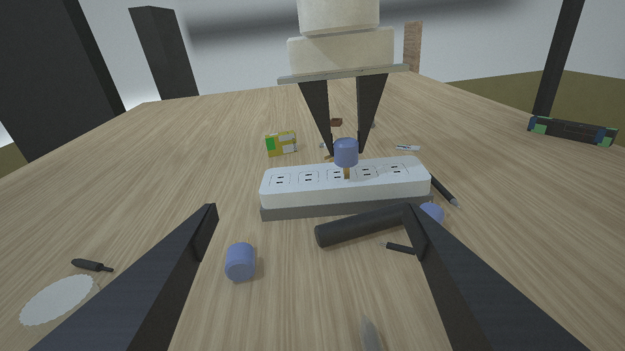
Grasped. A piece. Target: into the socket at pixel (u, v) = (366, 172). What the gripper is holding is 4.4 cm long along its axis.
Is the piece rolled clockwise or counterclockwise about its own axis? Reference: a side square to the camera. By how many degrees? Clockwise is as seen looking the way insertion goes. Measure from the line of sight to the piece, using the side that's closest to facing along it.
Can't tell exactly from this view: somewhere between 27.0 degrees clockwise and 11.0 degrees counterclockwise. I'd look again from closer, or from another side.

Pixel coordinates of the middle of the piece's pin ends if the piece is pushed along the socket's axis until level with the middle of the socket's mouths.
(346, 180)

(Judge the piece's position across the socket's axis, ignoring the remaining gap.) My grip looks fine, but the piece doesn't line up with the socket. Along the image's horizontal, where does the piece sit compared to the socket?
To the left of it.

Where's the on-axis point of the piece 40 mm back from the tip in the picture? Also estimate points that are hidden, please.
(346, 144)

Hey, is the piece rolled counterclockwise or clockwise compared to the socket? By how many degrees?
Can't tell exactly from this view: probably between 27.0 degrees clockwise and 11.0 degrees counterclockwise. A closer look or another angle would help.

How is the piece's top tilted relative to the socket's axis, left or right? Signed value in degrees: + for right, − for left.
2.3

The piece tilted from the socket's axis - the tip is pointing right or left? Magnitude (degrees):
left, 2.3 degrees

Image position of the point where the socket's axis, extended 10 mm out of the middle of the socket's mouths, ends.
(366, 164)

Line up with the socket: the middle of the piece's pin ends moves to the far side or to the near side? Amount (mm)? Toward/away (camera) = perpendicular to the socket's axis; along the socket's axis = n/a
Hard to tell from this view: probably between 13.0 mm to the far side and 24.0 mm to the far side. A closer look or another angle would help.

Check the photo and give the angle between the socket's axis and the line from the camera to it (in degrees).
61.6 degrees

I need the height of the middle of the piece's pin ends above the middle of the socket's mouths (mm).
4.9 mm

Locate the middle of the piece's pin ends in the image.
(346, 176)
